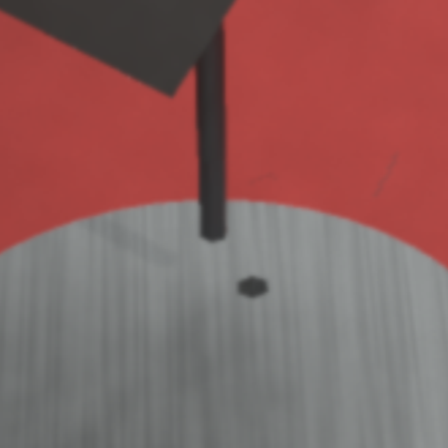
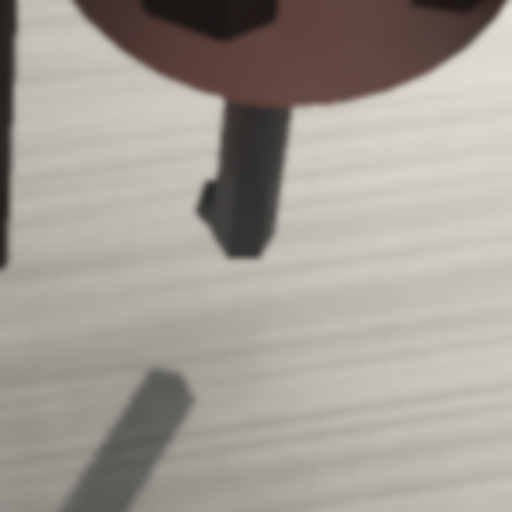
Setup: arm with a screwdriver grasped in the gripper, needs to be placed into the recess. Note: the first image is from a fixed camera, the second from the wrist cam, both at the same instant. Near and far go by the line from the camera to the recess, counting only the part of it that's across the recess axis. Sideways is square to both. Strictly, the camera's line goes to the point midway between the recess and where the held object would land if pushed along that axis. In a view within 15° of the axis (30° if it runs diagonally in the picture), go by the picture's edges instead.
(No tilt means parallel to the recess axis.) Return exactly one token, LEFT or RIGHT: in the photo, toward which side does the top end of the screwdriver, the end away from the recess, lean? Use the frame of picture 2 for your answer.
LEFT
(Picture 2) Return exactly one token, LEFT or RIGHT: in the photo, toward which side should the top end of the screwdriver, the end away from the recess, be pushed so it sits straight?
RIGHT
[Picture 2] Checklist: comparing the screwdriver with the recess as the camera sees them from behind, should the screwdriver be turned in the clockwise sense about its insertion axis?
No
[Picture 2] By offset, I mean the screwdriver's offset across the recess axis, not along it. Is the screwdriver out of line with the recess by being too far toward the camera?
Yes
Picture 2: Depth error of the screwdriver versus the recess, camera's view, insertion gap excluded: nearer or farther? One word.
nearer
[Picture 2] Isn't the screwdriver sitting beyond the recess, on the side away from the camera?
No
